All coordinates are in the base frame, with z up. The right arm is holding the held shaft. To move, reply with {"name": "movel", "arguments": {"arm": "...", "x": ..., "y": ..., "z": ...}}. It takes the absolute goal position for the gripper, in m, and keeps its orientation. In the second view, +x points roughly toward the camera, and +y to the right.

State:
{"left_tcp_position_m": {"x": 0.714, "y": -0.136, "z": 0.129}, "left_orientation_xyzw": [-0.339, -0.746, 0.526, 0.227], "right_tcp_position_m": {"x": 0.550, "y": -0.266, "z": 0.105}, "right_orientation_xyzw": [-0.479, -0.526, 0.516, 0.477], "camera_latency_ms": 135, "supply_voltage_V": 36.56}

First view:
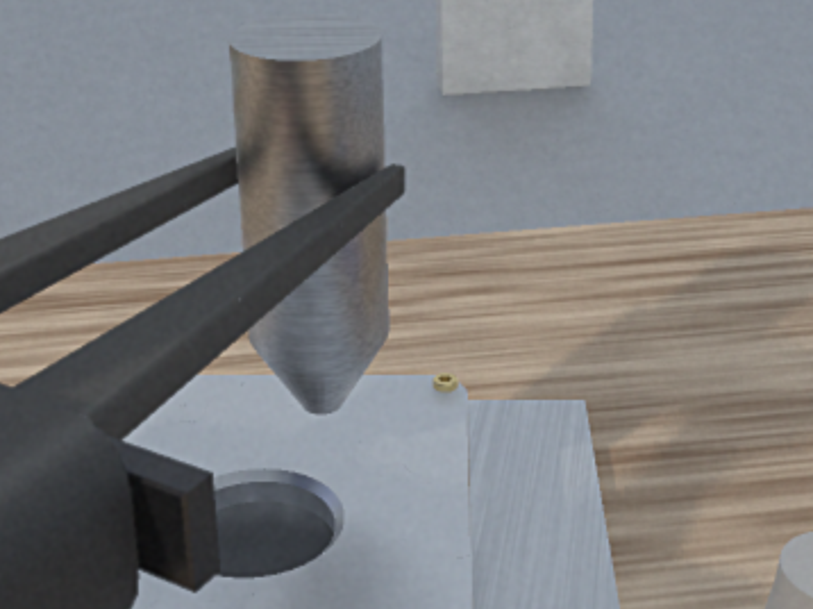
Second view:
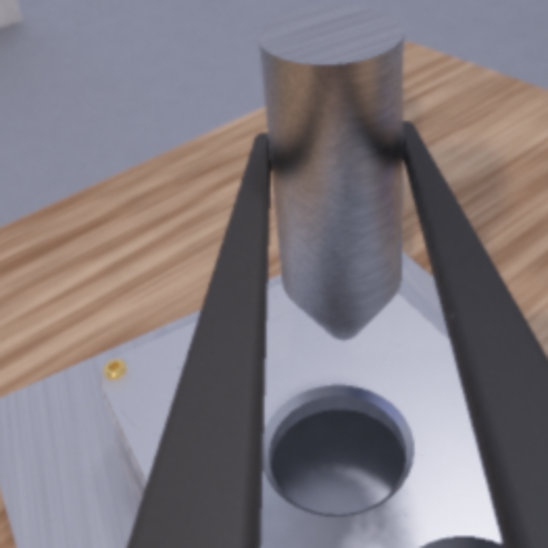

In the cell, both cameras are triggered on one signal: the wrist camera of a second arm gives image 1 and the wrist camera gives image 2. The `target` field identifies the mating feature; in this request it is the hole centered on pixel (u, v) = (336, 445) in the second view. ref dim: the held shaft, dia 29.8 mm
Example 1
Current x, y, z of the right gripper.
{"x": 0.550, "y": -0.266, "z": 0.105}
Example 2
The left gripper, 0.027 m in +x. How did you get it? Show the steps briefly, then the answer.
Now at {"x": 0.714, "y": -0.136, "z": 0.129}
Move by {"x": 0.027, "y": 0.000, "z": 0.000}
x: 0.714 + 0.027 = 0.741
y: -0.136 + 0.000 = -0.136
z: 0.129 + 0.000 = 0.129
So: {"name": "movel", "arguments": {"arm": "left", "x": 0.741, "y": -0.136, "z": 0.129}}
